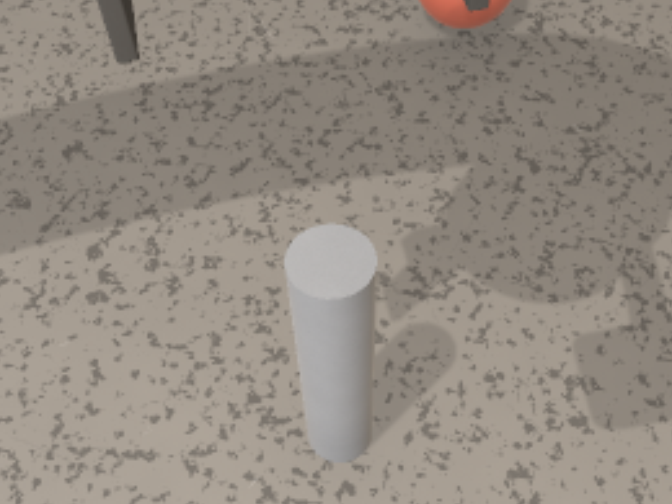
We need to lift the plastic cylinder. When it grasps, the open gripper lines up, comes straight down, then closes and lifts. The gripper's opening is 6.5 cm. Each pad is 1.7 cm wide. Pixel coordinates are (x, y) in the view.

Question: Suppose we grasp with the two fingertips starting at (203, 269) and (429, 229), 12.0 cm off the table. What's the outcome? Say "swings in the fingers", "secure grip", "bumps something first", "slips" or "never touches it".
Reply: never touches it
